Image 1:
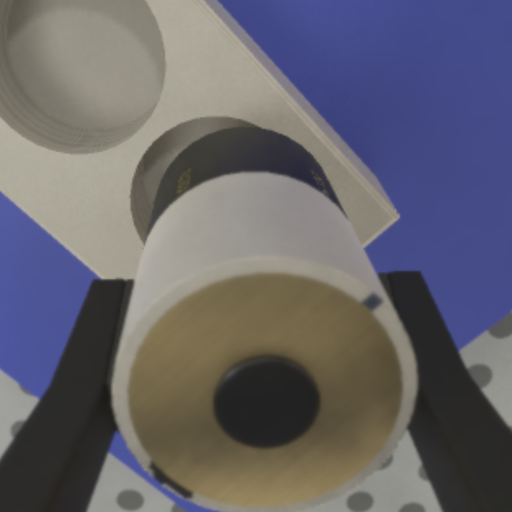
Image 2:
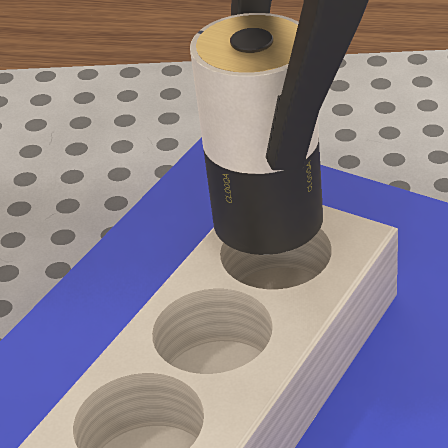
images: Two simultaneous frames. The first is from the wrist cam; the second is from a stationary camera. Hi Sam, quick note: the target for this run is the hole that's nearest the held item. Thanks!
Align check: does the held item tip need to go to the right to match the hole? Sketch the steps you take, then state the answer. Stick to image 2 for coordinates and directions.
Tip at [268, 220], hole at [276, 251]
Gap along the axis ≈ 8.3 mm
Pushed straight in, it lands at [270, 241]
Its miss has a component of 5.2 px to the left
Scale that way ≈ 3.3 px/mm
Offset = 5.2 / 3.3 = 1.6 mm
=> yes

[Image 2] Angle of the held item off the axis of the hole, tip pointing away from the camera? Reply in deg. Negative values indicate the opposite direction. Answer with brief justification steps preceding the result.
If it were straight, the held item would be seen about 50° from end-on
It's seen about 51° from end-on
Its tail end leans 51 - 50 = 1° further from the camera, so its tip points nearer to the camera
=> -1

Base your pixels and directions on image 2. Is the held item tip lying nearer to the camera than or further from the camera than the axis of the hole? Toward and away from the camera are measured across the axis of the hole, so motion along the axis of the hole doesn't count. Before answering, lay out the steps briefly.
Image 2: tip at [268, 220], hole at [276, 251]
Image 1: tip at [244, 217], hole at [218, 204]
Let g be the gap along the axis, d the offset away from image 2's camera, and s the offset to the right in image 2
s ≈ -1.6 mm
In image 2 it looks 9.4 mm out along the axis: 0.75 g + 0.66 d = 9.4
In image 1 it looks 5.0 mm across the axis (right is positive): 0.99 d - 0.16 s = 5.0
Solving: g = 8.3 mm, d = 4.8 mm
=> further

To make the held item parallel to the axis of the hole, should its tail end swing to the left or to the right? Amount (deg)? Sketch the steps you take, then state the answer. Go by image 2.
Tip at [268, 220]
50 mm back along its center line: [255, 77]
If it were straight, that would be at [257, 80]
The difference has a component of 2.5 px to the left
At about 3.68 px/mm, that's 2.5 / 3.68 = 0.7 mm
Its tail end leans asin(0.7 / 50) = 1° that way, so its tip points to the right
=> right, 1°

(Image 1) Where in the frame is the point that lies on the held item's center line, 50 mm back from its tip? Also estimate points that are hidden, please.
[260, 350]

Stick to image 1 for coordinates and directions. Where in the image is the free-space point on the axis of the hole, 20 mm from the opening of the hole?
[215, 242]

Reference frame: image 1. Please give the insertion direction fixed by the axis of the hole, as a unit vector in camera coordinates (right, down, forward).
[-0.02, -0.45, 0.89]

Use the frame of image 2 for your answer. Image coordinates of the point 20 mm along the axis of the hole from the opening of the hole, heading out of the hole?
[272, 200]

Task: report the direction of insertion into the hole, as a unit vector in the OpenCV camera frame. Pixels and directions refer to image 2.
[-0.01, 0.74, 0.68]

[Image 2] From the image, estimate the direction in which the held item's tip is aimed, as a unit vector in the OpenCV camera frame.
[0.00, 0.75, 0.66]

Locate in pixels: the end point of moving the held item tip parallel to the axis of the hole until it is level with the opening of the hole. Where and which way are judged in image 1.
[244, 203]

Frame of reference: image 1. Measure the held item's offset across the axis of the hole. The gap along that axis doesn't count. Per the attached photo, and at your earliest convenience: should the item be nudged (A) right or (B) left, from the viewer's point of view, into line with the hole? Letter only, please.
B

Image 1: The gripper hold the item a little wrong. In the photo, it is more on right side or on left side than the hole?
Right side
